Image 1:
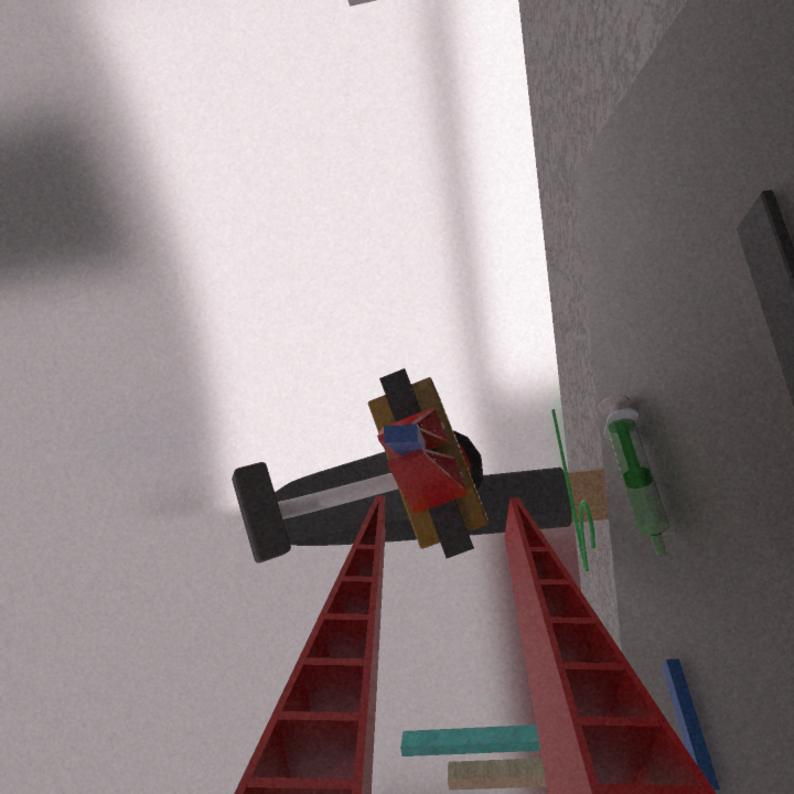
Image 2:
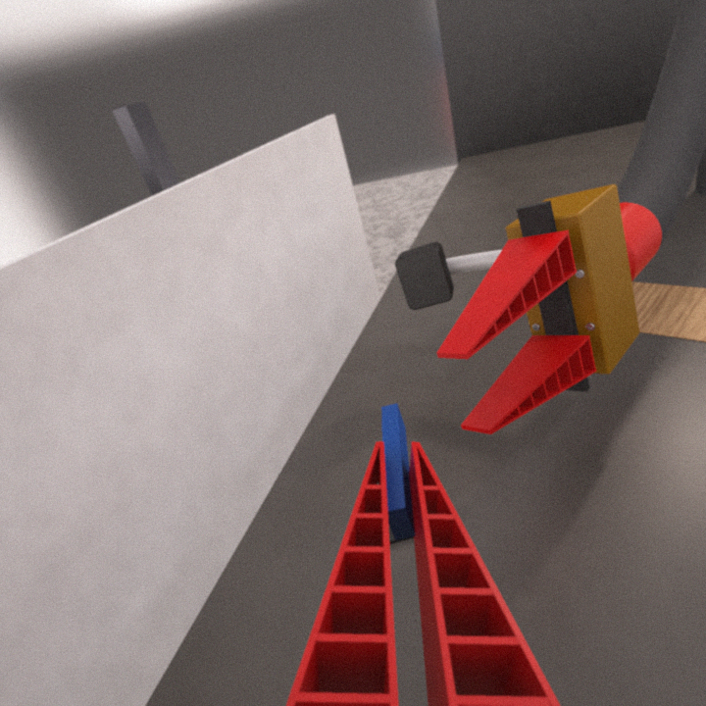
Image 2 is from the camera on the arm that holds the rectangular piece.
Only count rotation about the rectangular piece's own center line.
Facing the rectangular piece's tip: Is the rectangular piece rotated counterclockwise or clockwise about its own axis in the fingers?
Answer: clockwise

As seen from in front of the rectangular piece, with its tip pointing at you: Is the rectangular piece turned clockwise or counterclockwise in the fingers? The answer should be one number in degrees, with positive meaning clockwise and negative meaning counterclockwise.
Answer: 18.1

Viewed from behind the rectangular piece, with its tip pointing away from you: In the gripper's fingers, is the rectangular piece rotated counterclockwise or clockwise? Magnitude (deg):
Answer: counterclockwise, 18.1°

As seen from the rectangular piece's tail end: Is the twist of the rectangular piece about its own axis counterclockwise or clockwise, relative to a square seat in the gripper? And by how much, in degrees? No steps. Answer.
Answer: counterclockwise, 18.1°
